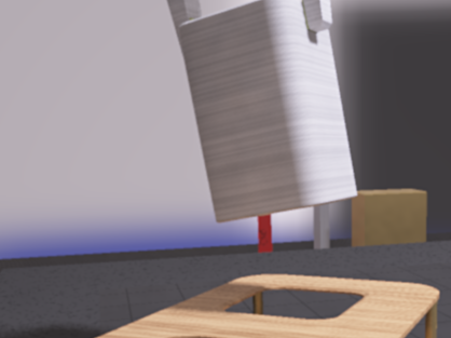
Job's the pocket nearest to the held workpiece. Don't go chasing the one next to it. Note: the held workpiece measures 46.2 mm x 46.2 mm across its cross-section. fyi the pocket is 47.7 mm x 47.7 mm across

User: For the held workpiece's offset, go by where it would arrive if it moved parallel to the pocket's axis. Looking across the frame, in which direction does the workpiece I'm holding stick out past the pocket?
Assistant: To the left.
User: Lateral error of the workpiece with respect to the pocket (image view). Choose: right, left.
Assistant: Left
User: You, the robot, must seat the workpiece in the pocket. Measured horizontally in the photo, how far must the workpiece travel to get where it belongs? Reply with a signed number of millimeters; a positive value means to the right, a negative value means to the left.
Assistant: +2.0 mm
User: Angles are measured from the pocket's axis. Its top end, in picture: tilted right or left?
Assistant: left
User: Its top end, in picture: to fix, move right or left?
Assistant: right
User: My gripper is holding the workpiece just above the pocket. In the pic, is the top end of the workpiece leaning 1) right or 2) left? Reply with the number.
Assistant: 2
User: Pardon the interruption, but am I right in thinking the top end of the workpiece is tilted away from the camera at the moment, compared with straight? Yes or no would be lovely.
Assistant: Yes
